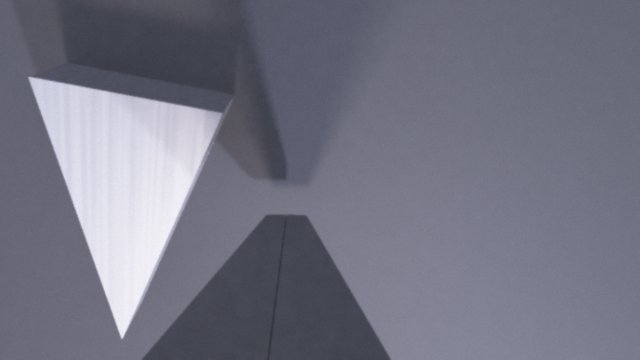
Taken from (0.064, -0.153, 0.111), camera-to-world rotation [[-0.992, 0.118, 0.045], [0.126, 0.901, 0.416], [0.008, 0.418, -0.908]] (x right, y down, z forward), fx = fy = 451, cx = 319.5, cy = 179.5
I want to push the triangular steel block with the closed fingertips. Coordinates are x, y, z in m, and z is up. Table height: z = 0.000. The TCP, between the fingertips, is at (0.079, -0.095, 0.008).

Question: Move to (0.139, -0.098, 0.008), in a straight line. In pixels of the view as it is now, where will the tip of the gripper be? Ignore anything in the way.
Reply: (62, 236)

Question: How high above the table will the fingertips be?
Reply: 0.008 m

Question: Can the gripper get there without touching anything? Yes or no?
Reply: No
